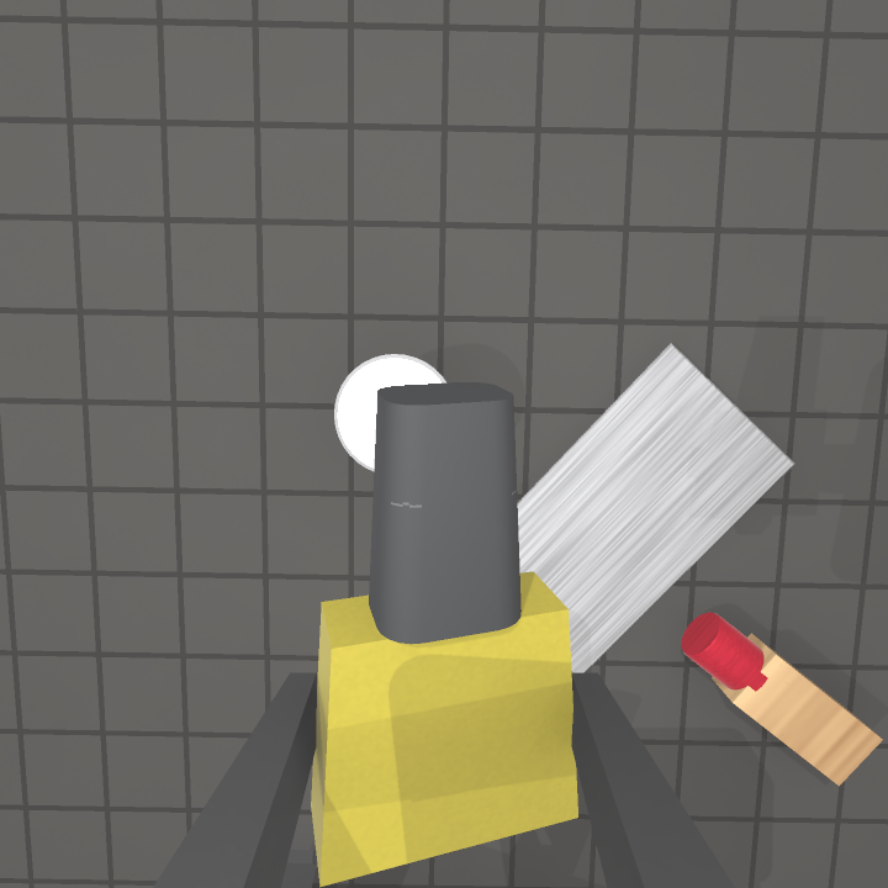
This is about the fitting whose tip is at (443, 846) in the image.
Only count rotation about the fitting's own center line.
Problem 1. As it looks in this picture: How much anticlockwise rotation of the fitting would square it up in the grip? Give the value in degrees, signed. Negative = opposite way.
-17
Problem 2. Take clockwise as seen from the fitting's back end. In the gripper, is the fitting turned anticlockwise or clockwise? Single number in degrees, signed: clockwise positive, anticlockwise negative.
-17
